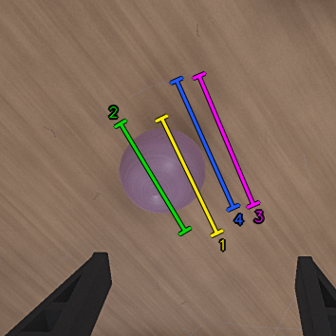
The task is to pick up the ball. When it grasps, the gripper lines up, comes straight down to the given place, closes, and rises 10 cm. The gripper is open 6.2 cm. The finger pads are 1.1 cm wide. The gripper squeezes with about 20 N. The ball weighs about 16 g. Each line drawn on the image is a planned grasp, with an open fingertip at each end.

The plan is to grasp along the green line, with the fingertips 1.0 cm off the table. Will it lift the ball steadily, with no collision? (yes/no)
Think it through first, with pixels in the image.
Open fingertips: [120, 123] and [184, 231]
Way in: clear.
The fingers overlap it by 2.7 cm from their tips.
Width at the pads: 3.5 cm
Once gripped, the pads press on it about 10° from head-on.
Weight: about 16 g
Center of mass: [163, 170], 1.0 cm horizontally from the middle of where it's gripped
The pads can hold that.
Answer: yes
